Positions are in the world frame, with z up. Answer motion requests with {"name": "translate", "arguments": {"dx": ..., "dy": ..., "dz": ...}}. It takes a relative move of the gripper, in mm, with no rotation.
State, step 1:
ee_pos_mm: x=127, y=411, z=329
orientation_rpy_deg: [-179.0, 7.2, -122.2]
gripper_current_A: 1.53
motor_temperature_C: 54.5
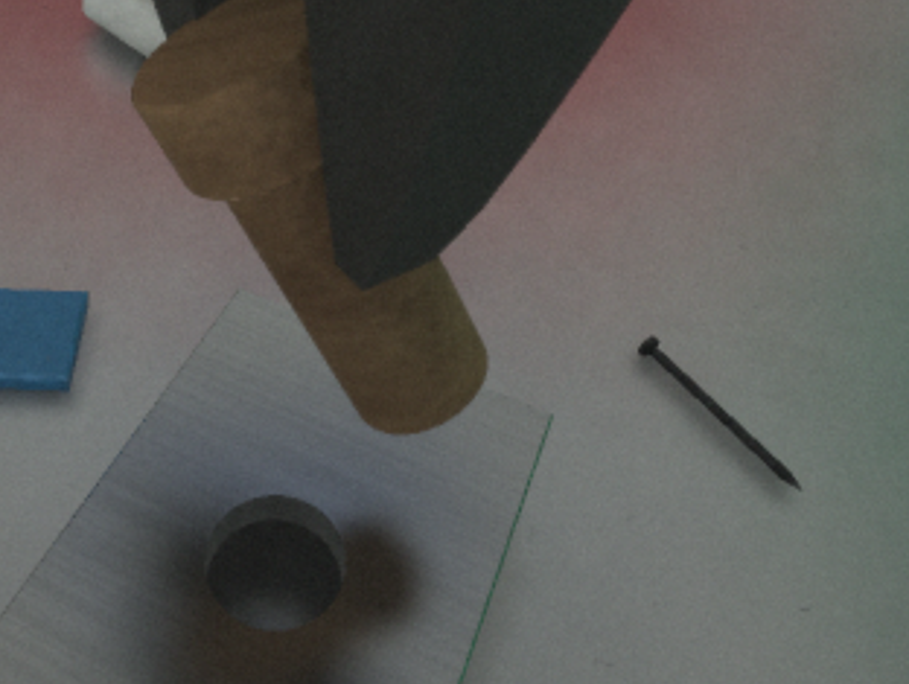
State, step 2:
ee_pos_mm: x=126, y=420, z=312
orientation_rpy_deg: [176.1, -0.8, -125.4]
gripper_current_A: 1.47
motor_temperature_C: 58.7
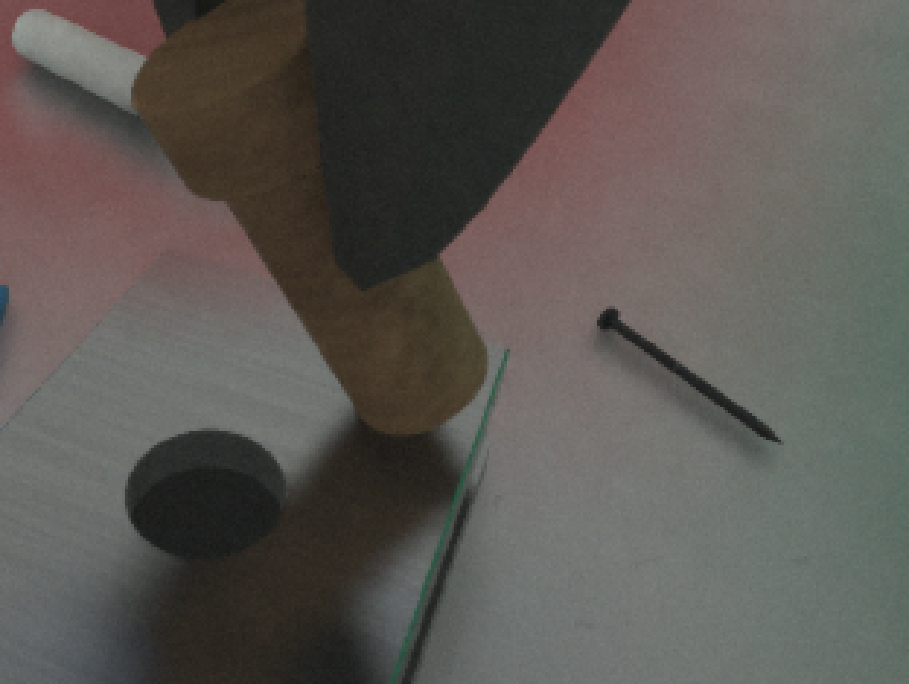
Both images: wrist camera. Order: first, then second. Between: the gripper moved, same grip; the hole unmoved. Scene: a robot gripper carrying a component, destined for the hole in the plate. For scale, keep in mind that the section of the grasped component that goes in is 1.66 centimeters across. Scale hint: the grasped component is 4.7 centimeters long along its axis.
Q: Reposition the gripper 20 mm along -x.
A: {"name": "translate", "arguments": {"dx": -20, "dy": 0, "dz": 0}}
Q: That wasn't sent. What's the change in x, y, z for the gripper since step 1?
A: x=-1, y=9, z=-17
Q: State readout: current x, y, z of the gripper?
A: x=126, y=420, z=312
